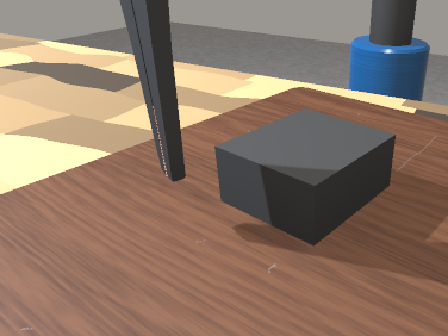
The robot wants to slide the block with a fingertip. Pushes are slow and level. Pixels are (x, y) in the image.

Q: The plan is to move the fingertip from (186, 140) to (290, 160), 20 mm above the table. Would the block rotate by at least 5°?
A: Yes.
